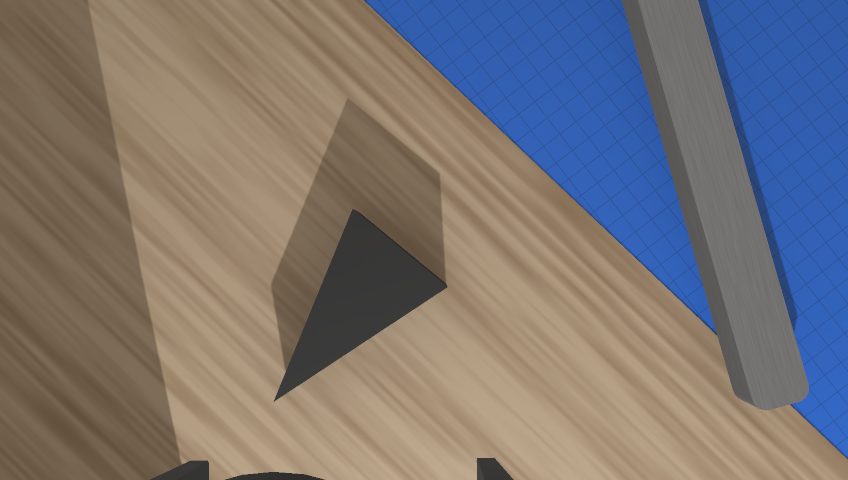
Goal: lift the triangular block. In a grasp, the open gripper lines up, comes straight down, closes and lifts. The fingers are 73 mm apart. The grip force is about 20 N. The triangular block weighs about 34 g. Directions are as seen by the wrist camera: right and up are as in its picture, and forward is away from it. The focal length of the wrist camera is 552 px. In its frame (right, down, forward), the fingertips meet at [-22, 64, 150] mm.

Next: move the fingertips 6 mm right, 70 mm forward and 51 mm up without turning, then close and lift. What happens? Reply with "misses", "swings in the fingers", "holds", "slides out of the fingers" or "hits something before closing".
holds
